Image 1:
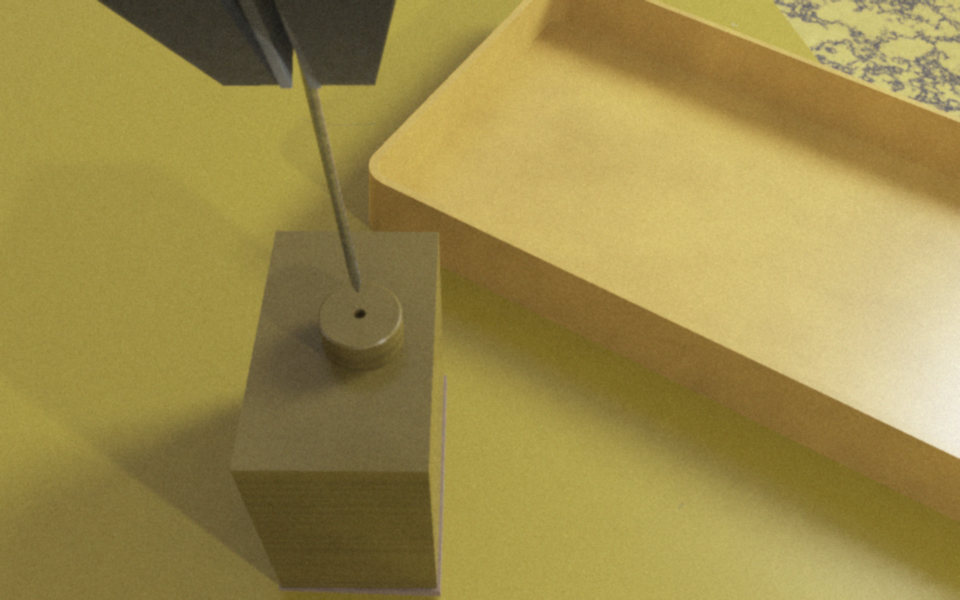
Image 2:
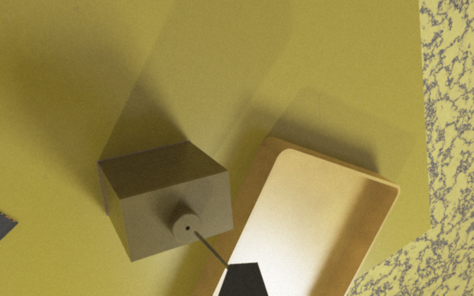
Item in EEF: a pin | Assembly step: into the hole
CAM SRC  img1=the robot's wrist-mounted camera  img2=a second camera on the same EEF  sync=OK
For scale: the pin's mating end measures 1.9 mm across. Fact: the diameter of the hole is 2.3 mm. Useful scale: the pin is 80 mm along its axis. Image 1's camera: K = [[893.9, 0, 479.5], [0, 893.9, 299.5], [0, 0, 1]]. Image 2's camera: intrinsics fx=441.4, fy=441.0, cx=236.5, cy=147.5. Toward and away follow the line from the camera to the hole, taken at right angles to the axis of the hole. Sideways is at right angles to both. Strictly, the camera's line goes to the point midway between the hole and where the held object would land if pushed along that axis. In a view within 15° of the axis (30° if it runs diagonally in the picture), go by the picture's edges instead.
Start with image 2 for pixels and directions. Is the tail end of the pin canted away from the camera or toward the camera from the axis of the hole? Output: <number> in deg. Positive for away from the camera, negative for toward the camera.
-2
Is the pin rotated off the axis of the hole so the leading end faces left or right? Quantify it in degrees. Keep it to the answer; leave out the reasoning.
Left, 2°
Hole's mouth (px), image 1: (359, 313)
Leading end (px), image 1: (358, 292)
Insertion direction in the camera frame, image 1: [-0.01, 0.62, 0.79]
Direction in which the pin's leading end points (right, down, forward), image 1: [0.04, 0.63, 0.78]
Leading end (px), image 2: (194, 231)
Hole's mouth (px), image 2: (187, 228)
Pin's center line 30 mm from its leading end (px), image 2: (220, 259)
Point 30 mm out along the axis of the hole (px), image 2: (212, 259)
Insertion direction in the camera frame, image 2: [-0.45, -0.29, 0.85]
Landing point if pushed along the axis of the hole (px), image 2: (190, 227)
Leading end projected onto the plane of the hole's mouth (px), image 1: (360, 306)
